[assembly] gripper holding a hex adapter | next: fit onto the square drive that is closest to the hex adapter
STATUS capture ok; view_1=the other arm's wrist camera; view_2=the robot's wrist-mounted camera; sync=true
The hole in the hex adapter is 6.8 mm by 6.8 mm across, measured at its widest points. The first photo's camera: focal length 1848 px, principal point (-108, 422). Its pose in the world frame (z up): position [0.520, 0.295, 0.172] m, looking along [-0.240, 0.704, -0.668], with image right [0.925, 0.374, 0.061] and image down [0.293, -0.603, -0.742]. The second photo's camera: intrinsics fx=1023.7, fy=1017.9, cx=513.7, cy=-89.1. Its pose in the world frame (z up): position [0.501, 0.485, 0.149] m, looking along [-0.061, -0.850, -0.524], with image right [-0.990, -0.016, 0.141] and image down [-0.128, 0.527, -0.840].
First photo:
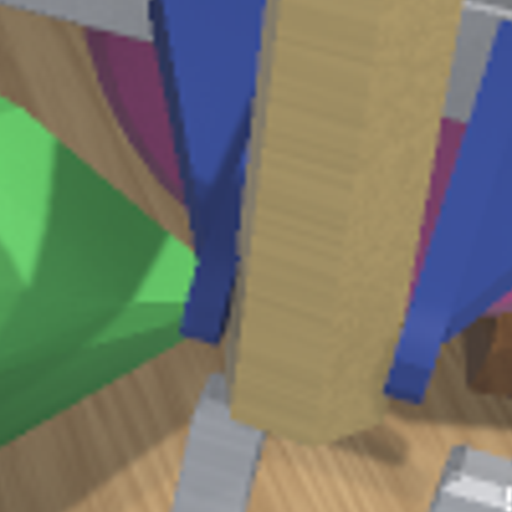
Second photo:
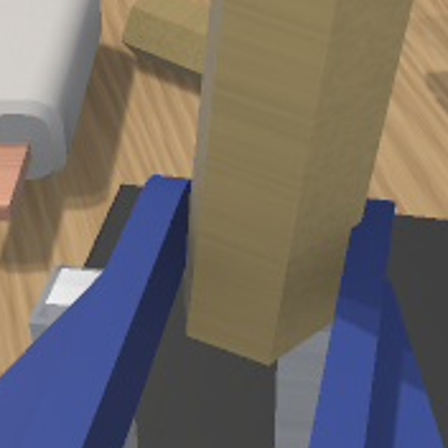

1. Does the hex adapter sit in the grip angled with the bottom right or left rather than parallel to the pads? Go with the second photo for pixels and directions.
Left
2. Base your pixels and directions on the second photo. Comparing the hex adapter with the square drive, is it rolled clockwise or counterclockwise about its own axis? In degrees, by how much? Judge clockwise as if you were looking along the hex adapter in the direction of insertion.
Clockwise, 12°
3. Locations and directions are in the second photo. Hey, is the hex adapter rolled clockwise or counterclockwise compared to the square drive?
Clockwise
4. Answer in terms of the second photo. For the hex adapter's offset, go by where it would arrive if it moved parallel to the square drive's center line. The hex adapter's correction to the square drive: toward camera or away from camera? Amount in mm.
Toward camera, 1.0 mm.
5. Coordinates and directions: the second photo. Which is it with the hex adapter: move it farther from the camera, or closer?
Move it closer to the camera, 1.0 mm.
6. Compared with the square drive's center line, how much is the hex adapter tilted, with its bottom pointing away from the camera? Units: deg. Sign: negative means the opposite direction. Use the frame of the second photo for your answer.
1
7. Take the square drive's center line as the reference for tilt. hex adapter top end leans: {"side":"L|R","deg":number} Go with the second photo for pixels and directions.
{"side":"R","deg":5}
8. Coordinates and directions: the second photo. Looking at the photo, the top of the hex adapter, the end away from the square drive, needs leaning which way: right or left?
left
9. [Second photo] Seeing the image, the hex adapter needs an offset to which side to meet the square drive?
The right
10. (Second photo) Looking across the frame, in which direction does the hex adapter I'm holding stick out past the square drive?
To the left.
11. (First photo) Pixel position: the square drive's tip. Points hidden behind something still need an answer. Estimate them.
(238, 393)
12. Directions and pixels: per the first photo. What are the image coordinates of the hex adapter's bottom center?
(301, 395)
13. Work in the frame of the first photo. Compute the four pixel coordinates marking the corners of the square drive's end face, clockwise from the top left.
(217, 368), (273, 384), (259, 419), (202, 402)
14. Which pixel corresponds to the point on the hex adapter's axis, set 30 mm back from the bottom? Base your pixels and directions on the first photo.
(347, 94)
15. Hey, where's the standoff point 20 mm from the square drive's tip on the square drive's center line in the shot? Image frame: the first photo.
(283, 210)
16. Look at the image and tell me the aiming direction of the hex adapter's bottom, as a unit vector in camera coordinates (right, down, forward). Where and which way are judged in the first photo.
[0.02, 0.77, 0.64]
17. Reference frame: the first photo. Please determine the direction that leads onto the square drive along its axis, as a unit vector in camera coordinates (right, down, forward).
[-0.06, 0.74, 0.67]
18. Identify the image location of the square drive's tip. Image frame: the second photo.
(318, 312)
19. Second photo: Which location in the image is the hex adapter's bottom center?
(259, 291)
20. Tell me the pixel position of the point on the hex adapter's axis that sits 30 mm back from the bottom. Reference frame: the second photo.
(301, 46)
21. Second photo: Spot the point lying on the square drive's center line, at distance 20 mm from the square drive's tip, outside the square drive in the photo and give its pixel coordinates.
(328, 159)
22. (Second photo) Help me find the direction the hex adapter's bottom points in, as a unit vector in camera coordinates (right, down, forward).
[-0.23, 0.82, 0.52]
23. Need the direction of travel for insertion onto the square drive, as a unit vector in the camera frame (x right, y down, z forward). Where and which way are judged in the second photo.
[-0.14, 0.84, 0.52]
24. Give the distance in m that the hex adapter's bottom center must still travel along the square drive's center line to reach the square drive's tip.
0.0019 m
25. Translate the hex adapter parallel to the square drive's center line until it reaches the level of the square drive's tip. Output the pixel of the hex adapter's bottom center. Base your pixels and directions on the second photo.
(259, 305)
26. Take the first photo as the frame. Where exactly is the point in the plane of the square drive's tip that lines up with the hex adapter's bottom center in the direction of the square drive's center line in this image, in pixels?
(297, 412)
